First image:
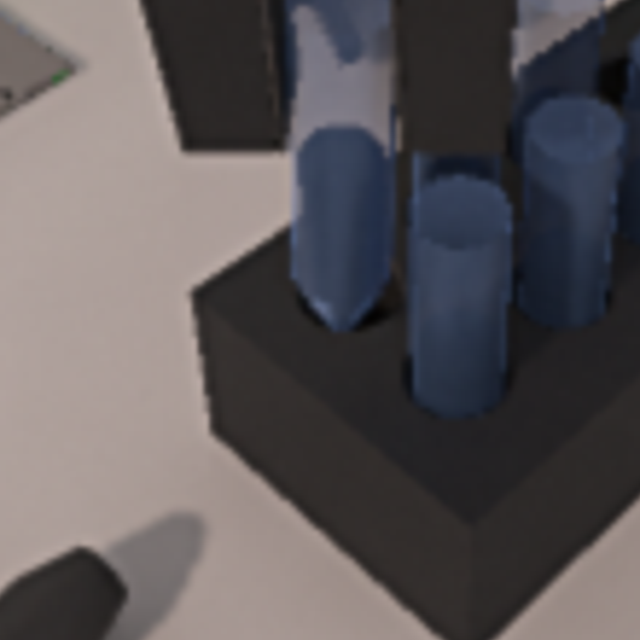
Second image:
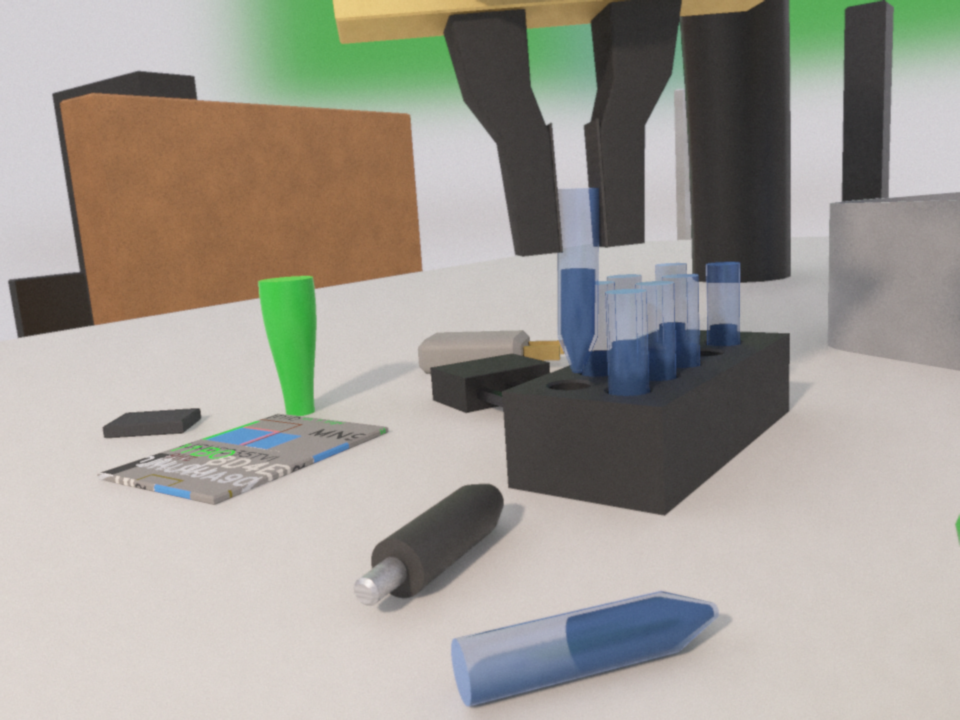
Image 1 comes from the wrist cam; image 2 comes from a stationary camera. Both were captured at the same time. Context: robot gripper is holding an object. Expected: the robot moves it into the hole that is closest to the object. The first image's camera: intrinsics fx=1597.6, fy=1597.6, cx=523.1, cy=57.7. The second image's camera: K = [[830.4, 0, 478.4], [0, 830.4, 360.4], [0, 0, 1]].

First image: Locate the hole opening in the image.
(351, 288)
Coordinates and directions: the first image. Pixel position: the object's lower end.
(342, 323)
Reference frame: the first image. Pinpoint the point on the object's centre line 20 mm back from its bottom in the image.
(342, 192)
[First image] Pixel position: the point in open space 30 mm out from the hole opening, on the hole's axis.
(340, 87)
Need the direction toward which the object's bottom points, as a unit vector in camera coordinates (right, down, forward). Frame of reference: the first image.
[-0.07, 0.74, 0.67]
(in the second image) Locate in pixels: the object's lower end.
(577, 371)
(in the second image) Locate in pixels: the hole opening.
(569, 384)
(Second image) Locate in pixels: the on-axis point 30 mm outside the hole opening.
(564, 268)
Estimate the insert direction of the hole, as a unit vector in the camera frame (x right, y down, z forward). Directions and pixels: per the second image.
[0.07, 0.98, 0.19]
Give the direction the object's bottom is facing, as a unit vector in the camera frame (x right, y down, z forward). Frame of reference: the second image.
[0.02, 0.98, 0.21]
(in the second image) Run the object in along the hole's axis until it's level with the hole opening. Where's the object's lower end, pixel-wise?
(578, 392)
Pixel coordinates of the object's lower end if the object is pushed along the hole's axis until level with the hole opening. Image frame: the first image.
(344, 355)
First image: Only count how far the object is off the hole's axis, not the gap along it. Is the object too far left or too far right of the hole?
left
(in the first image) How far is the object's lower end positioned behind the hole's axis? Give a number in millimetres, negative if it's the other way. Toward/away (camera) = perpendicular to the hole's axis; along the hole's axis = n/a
-9
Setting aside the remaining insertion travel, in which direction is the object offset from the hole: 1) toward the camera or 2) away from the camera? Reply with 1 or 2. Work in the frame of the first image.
1
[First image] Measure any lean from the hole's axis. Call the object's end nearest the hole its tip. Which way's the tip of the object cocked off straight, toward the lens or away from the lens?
Away
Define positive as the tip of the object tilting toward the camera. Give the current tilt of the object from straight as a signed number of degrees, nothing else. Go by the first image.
-2
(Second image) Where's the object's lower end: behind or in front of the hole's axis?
in front
